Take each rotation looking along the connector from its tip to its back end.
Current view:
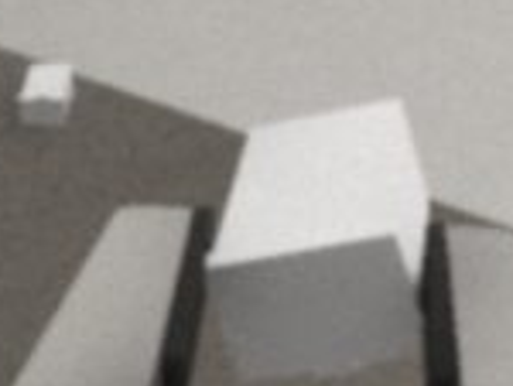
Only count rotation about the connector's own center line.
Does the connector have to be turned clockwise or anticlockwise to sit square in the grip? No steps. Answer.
anticlockwise

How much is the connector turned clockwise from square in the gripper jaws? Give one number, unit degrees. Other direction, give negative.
19.2
